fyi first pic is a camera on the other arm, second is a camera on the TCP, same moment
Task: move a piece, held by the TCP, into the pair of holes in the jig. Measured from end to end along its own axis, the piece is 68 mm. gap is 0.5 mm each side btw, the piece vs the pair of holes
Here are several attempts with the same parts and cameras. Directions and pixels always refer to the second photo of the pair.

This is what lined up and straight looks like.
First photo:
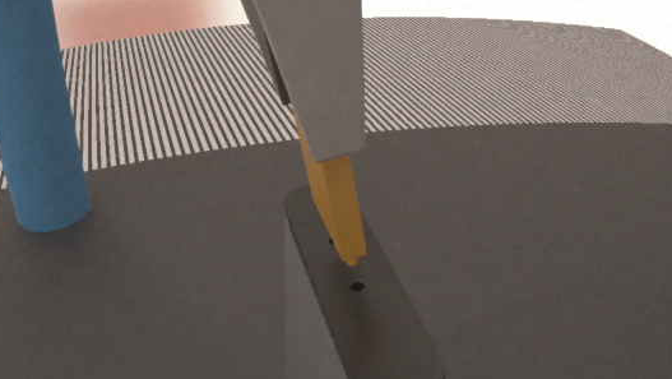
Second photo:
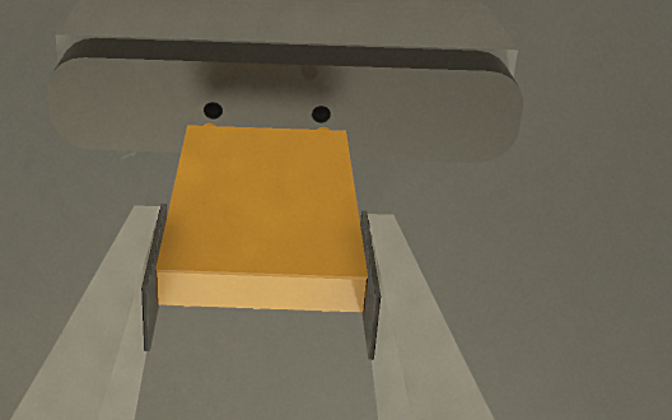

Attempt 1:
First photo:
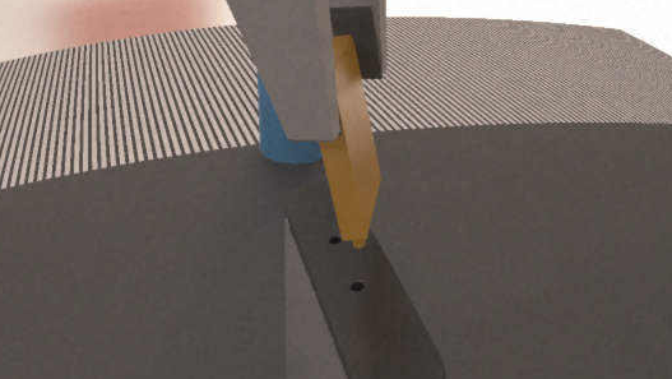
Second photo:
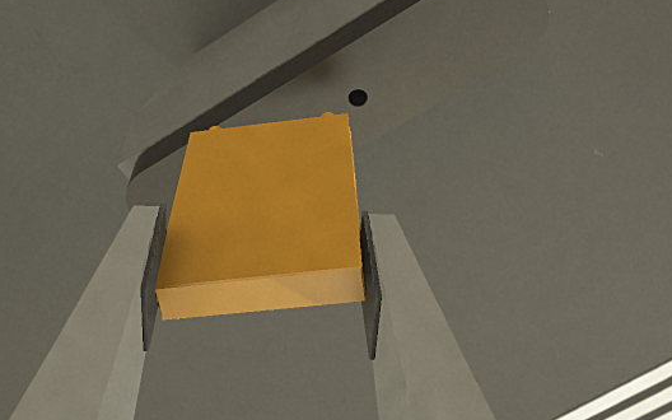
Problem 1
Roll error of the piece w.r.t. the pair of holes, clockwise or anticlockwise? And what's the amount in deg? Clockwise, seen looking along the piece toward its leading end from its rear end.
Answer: Clockwise, 25.4°

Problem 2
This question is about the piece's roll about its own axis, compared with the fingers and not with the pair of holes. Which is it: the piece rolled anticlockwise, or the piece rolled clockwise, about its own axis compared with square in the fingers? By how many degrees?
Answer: Anticlockwise, 11.0°

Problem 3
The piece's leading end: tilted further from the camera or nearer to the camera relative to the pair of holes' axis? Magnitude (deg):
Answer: Nearer, 2.2°

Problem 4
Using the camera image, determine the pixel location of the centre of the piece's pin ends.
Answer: (271, 124)

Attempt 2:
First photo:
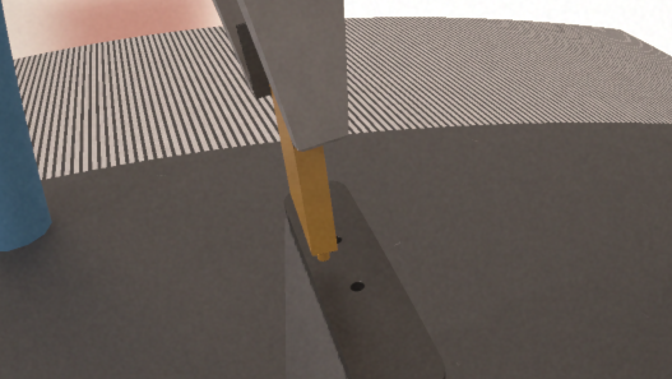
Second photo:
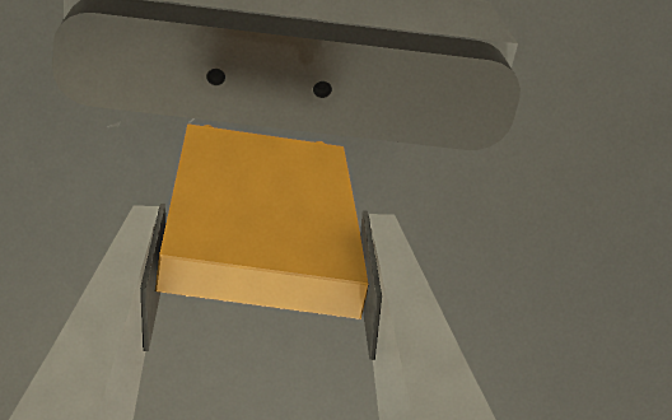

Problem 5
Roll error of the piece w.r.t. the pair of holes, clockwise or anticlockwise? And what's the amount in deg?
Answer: Clockwise, 2.0°

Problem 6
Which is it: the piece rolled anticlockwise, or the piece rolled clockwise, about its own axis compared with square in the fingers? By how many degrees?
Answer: Clockwise, 7.3°

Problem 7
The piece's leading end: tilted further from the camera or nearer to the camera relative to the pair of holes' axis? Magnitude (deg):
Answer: Further, 3.0°

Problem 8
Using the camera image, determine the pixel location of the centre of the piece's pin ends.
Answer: (263, 139)
